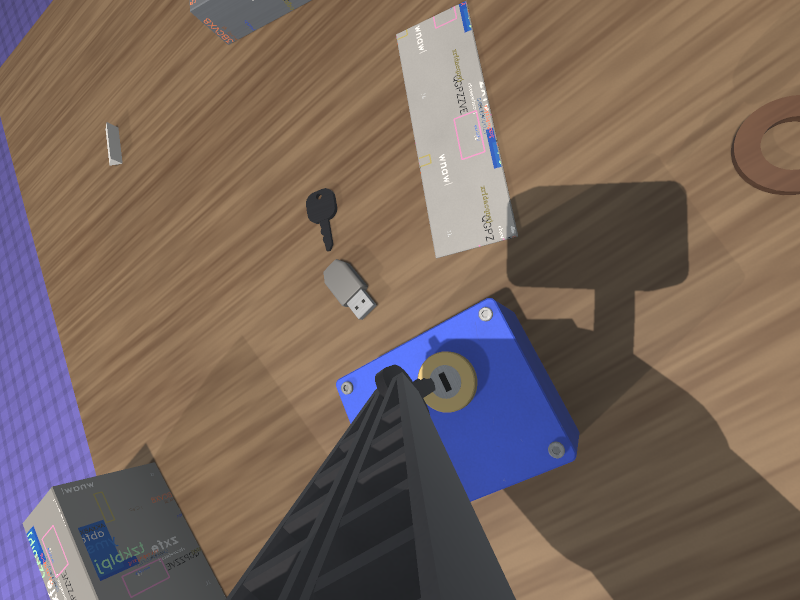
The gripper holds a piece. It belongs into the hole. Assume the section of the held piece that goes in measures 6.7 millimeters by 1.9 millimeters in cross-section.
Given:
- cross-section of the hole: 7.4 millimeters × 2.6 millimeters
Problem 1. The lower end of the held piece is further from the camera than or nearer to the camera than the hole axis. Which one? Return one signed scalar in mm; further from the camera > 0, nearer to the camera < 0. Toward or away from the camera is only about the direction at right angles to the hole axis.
+0.9
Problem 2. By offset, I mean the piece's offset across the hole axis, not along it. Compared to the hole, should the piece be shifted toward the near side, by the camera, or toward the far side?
Toward the near side, 0.9 mm.
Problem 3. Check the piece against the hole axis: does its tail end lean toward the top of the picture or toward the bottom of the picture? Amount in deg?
down, 6.4 degrees
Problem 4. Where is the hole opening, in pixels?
(445, 381)
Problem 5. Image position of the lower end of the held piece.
(430, 381)
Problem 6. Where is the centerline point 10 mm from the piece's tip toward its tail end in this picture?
(422, 386)
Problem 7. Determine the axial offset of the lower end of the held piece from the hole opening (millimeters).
14.0 mm
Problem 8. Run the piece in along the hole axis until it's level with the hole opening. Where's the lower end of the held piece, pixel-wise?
(442, 380)
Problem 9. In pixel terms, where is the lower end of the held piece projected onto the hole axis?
(433, 383)
